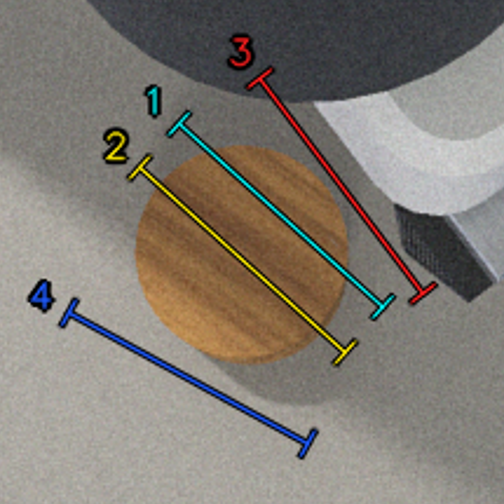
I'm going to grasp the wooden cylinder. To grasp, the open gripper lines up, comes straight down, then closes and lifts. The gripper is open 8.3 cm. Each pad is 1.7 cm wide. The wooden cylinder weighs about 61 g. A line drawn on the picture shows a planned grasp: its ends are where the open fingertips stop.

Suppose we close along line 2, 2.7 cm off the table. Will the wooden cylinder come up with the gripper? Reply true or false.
true
